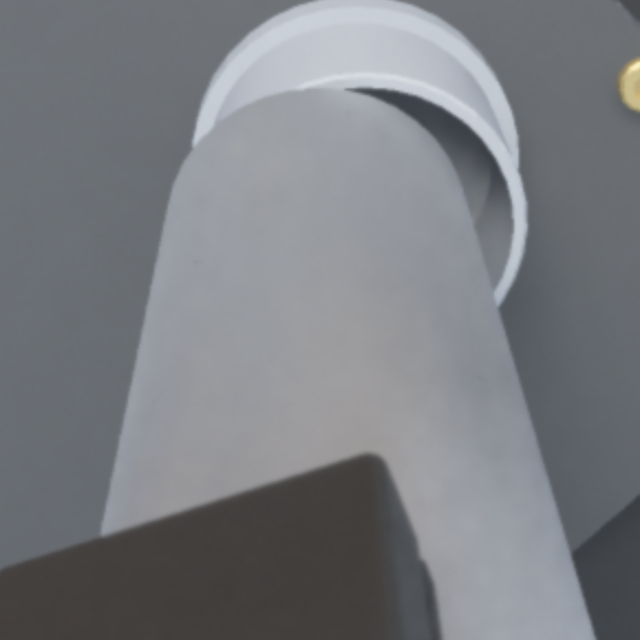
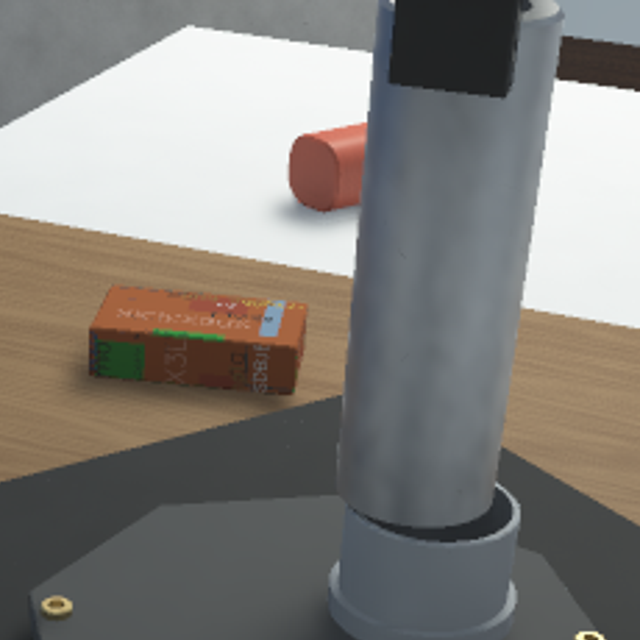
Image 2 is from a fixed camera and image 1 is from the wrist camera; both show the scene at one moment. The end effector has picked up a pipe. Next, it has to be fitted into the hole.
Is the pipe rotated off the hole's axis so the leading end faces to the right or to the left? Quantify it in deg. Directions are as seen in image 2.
0.0°
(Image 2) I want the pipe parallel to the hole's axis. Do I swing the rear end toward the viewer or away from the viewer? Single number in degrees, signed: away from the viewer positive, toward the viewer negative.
0.0
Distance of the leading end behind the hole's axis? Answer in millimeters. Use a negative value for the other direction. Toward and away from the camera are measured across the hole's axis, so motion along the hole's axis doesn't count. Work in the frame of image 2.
2.8
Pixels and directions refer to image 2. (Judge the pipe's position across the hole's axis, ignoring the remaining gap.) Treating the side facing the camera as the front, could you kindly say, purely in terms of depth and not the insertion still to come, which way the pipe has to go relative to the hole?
Toward the front
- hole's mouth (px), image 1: [362, 231]
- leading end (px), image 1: [317, 231]
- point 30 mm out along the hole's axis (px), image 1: [377, 358]
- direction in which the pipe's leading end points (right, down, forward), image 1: [0.00, -0.37, 0.93]
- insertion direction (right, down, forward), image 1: [0.00, -0.37, 0.93]
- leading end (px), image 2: [414, 489]
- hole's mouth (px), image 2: [433, 502]
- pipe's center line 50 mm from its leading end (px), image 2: [440, 263]
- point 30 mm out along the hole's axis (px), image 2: [449, 371]
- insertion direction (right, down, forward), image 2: [-0.06, 0.83, 0.55]
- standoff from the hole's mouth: 1.3 mm
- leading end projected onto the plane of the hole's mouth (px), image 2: [413, 494]
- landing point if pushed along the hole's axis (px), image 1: [316, 227]
